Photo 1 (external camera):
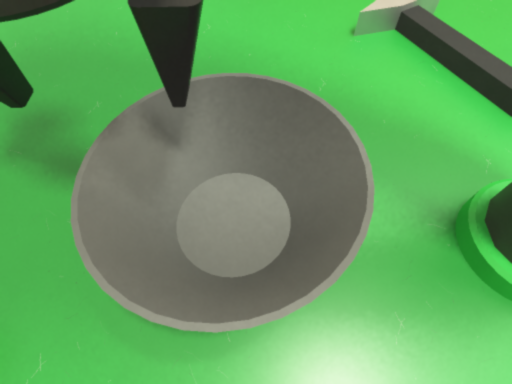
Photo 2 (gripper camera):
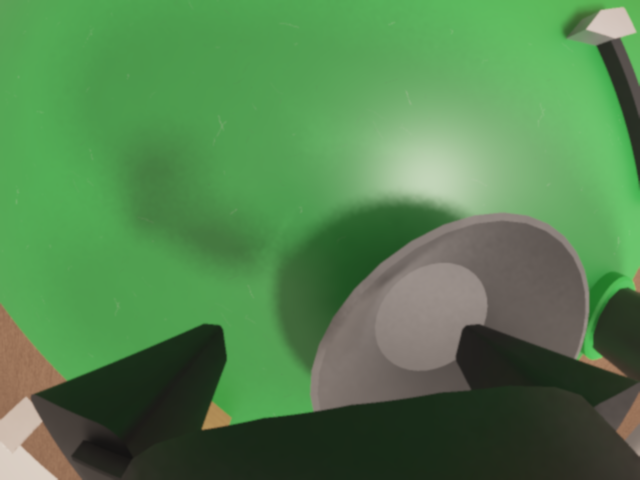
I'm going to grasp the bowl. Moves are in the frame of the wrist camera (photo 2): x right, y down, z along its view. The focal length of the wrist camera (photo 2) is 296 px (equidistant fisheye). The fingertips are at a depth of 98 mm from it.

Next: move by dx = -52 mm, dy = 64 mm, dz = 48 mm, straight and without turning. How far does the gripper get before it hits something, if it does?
About 79 mm

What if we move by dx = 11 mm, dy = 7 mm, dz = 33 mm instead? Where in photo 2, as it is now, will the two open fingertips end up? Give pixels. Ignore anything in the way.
(270, 334) and (448, 332)

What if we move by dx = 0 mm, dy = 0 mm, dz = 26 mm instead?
(243, 324) and (434, 324)
